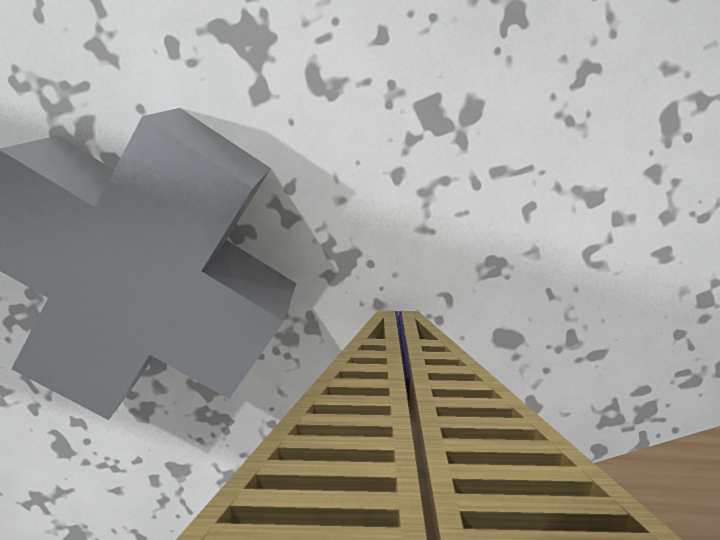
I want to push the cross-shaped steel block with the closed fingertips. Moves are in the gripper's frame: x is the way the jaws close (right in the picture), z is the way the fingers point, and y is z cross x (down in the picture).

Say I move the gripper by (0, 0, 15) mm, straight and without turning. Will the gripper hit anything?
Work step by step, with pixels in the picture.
Path of the gripper's tip: (397, 326) to (395, 304)
Height above the table: 5 mm to -11 mm
After 6 mm, a finger hits the table at (396, 303).
Answer: Yes.

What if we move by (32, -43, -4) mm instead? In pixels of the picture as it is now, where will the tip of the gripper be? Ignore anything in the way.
(528, 186)
